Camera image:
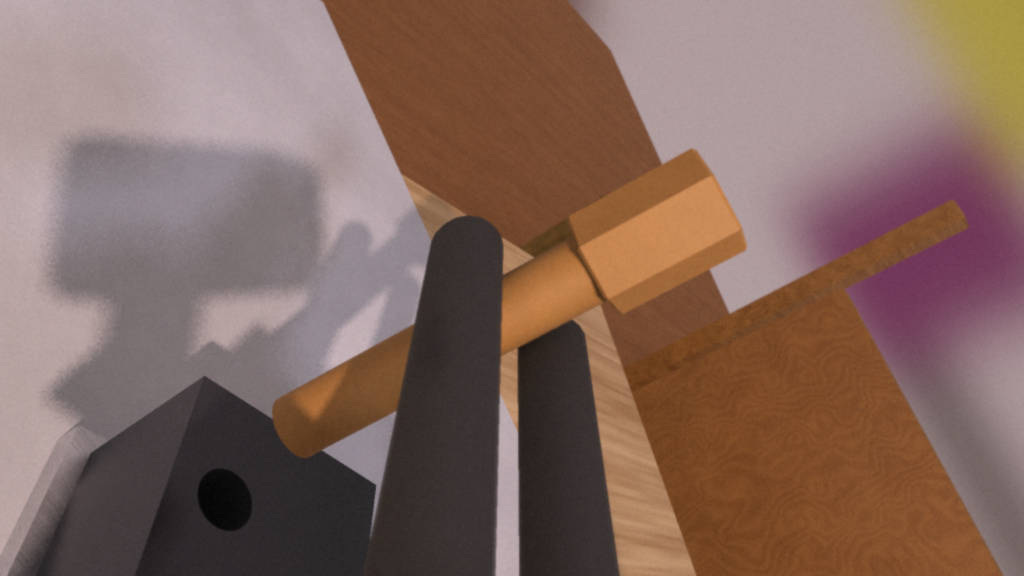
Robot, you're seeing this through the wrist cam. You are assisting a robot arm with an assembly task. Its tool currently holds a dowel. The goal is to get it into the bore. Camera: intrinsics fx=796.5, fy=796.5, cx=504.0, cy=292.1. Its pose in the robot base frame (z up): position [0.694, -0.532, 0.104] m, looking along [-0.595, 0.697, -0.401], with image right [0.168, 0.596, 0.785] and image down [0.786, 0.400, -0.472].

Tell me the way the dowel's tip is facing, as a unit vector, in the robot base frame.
[0.10, -0.18, -0.98]
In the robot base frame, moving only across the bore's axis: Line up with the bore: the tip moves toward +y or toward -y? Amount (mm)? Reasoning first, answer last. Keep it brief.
Move toward the bottom of the picture ≈ 4.7 mm, along [0.78, 0.62, 0.00]
Move away from the viewer ≈ -0.9 mm, along [-0.62, 0.78, 0.00]
y: 4.7 × 0.62 + -0.9 × 0.78 = 2.2 mm
Final answer: 2.2 mm +y
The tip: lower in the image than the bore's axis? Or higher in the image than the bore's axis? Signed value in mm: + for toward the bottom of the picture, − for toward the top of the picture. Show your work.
Tip at x=294, y=427, bore at x=225, y=499
Gap along the axis ≈ 20.2 mm
Pushed straight in, it lands at x=215, y=473
Its miss has a component of 27.0 px toward the top of the picture
Scale that way ≈ 5.75 px/mm
Offset = 27.0 / 5.75 = 4.7 mm
Final answer: -4.7
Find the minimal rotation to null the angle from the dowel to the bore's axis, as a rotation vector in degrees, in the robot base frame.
[10, 5, 0]
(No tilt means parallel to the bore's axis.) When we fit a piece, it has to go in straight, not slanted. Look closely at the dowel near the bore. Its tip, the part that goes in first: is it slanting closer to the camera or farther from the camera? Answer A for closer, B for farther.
A
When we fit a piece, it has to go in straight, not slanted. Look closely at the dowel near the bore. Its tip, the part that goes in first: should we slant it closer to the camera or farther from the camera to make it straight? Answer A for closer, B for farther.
B
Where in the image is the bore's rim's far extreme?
x=246, y=486
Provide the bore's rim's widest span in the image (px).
65
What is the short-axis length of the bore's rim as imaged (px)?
52
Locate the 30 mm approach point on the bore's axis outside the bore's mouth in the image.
x=347, y=429
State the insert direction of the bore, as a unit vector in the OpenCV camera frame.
[-0.79, 0.47, 0.40]
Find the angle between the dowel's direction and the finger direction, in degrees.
93
